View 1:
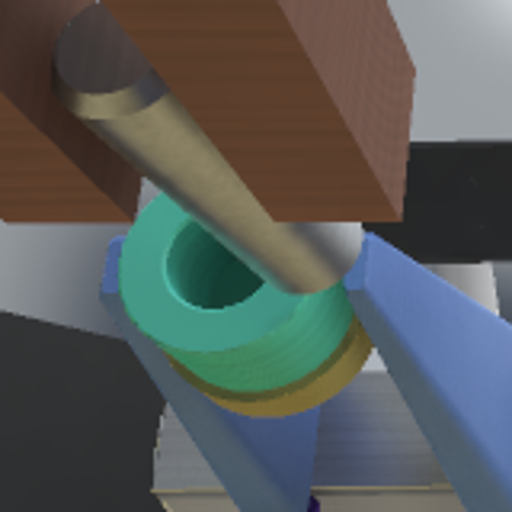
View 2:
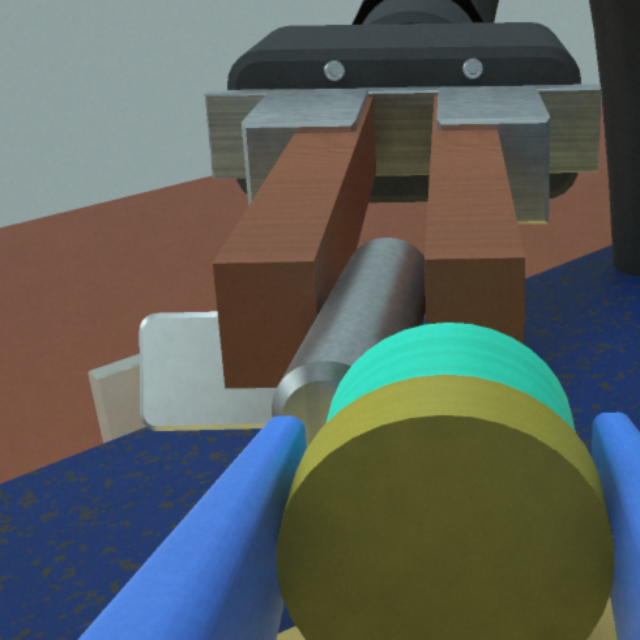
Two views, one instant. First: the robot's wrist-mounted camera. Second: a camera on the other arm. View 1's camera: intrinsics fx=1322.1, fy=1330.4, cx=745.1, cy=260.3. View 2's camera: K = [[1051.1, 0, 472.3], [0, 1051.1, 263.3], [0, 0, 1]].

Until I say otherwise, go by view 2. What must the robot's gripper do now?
Tilt the grasped part's rear end 5° left, pivoting on its tip. Move the grasped part 13.9 mm right and 3.9 mm closer to the camera. Then guide it straight in.
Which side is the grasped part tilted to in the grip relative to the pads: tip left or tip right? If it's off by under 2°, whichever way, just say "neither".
left
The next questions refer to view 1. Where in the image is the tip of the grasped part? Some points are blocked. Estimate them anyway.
[313, 247]
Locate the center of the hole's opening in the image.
[219, 256]
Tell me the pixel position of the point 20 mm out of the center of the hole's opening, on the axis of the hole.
[155, 191]
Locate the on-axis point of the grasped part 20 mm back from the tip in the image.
[244, 178]
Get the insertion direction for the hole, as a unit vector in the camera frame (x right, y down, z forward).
[0.01, 0.38, 0.93]
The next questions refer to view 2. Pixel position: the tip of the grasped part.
[327, 422]
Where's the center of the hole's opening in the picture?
[450, 434]
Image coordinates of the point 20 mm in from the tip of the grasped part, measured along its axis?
[358, 350]
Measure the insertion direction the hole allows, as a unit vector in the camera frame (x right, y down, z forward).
[0.00, 0.33, -0.94]
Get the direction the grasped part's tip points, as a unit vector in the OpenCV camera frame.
[-0.08, 0.34, -0.94]
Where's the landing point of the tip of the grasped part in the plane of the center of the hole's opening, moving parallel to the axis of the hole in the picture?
[320, 447]
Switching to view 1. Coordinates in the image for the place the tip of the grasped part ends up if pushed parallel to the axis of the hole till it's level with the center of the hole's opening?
[327, 265]
